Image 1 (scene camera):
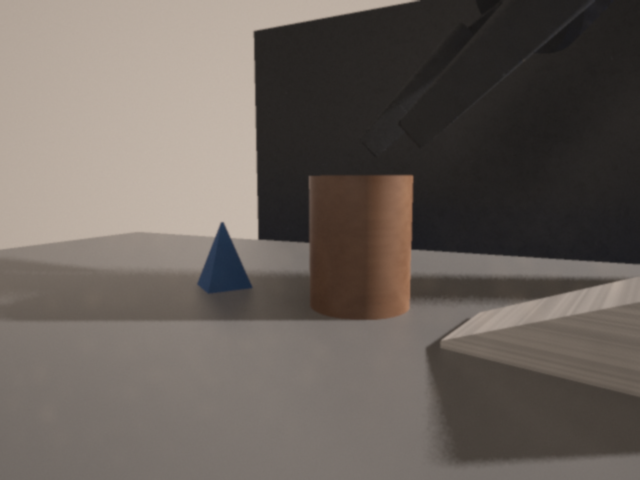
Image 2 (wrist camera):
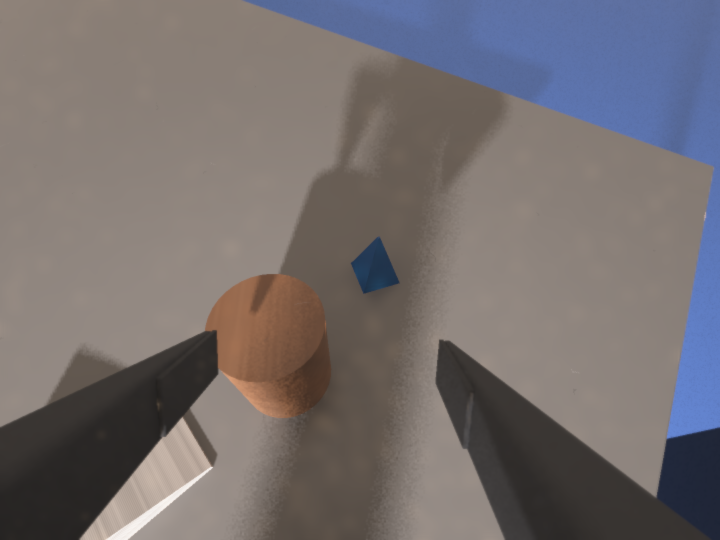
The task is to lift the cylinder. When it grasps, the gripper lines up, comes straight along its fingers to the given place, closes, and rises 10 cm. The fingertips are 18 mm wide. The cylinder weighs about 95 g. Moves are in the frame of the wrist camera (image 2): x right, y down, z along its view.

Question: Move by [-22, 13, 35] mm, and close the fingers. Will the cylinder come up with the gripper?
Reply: Yes

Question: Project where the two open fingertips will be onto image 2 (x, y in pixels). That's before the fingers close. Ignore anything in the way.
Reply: [202, 361] and [374, 368]

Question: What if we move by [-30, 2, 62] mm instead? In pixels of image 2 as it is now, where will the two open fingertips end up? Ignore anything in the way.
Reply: [210, 328] and [358, 335]

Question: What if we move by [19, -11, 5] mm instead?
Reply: [272, 320] and [483, 329]

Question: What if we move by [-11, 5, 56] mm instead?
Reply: [240, 337] and [393, 343]
